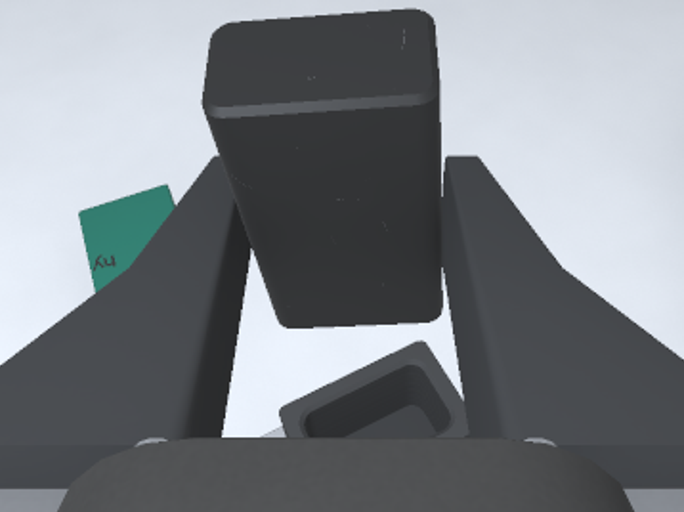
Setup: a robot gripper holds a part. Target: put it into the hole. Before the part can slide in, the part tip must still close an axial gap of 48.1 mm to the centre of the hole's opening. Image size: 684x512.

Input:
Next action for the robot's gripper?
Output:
Swing the part's rear end 2° right and 3° farther from the camera, pivoting on its bottom. Turn it 27° counterclockwise, as seen from its rear end. Move the part 1.1 mm right and 4.5 mm closer to the camera. Then slide it straight in.
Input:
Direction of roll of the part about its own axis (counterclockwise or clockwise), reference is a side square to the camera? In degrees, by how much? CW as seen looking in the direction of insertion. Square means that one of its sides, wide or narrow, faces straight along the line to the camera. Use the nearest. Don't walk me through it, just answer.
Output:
clockwise, 8°
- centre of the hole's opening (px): [376, 418]
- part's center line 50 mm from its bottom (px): [327, 104]
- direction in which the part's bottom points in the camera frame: [0.10, 0.58, 0.81]
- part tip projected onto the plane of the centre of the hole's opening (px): [370, 400]
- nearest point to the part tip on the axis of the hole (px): [367, 306]
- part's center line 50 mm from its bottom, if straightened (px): [339, 90]
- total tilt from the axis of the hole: 3°
